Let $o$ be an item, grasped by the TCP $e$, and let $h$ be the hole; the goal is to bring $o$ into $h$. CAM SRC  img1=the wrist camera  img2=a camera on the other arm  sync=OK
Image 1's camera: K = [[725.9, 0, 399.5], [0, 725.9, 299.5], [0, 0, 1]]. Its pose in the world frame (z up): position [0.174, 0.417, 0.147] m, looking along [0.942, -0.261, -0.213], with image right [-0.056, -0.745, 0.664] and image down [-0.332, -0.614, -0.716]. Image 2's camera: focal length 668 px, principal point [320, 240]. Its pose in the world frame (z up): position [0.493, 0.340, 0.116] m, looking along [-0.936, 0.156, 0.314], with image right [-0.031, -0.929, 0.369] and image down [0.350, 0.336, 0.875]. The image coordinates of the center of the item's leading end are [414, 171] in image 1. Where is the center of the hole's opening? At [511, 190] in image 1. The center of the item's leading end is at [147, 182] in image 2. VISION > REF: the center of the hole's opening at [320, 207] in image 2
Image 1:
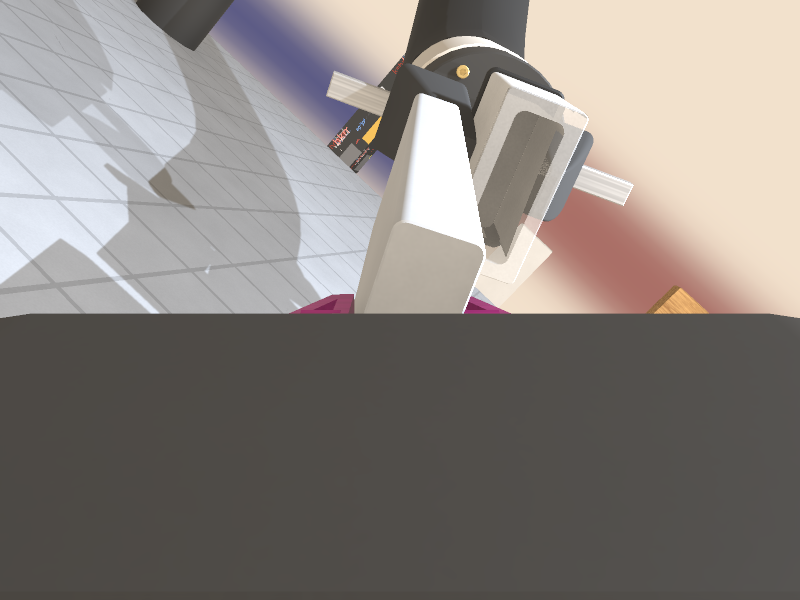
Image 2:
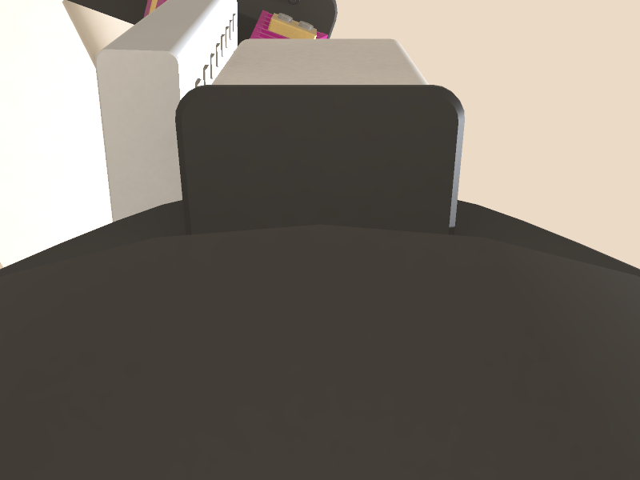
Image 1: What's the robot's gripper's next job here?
Tilt the item's back end 2.5 degrees to the right, pivoting on its tip. Roll it 2.2 degrees clockwise, as seen from its back end. Shift the item 29 mm to the right and 6 mm toward the bottom of the picture. Then slide it straight in.
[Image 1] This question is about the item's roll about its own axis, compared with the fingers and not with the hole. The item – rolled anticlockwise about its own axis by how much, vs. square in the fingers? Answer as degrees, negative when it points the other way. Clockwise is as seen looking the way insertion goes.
-17.9
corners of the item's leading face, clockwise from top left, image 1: [416, 91], [461, 106], [412, 245], [371, 232]
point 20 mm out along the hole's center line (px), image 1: [521, 209]
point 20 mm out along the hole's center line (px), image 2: [320, 169]
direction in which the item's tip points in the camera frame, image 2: [0.04, 0.45, -0.89]
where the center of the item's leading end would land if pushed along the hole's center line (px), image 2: [146, 184]
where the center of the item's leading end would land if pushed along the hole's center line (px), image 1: [414, 170]
